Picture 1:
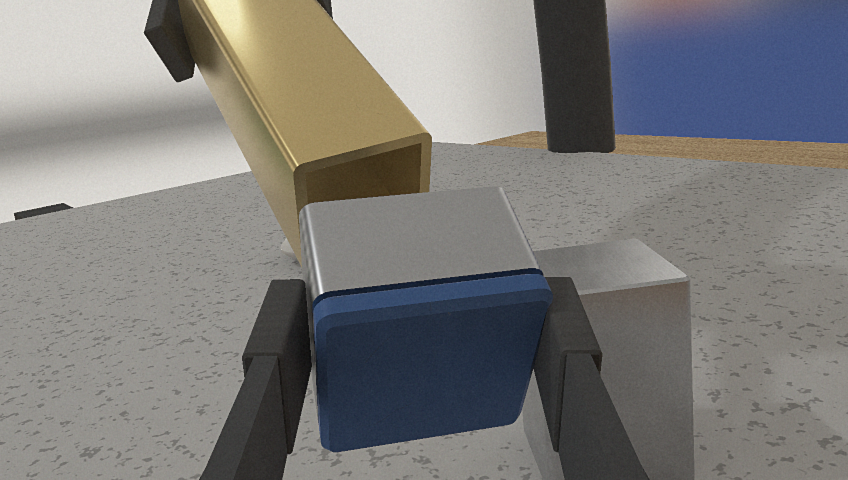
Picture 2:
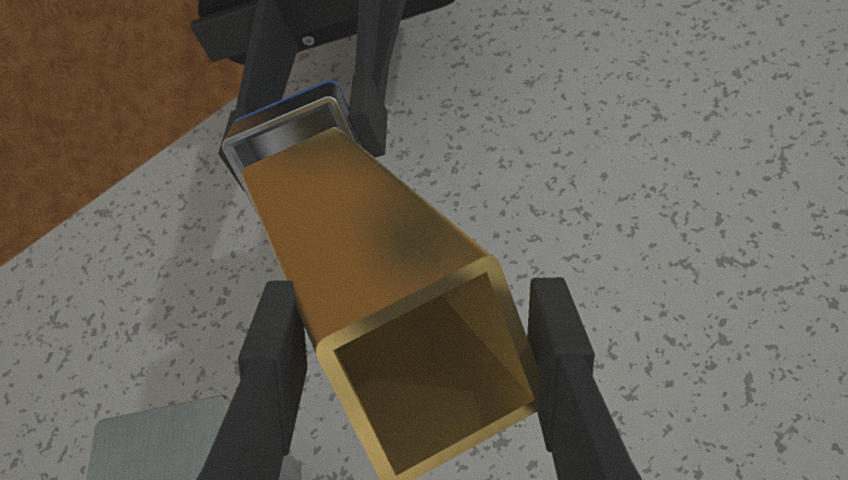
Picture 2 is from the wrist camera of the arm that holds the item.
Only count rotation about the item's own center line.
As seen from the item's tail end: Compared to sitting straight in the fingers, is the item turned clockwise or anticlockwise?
Anticlockwise
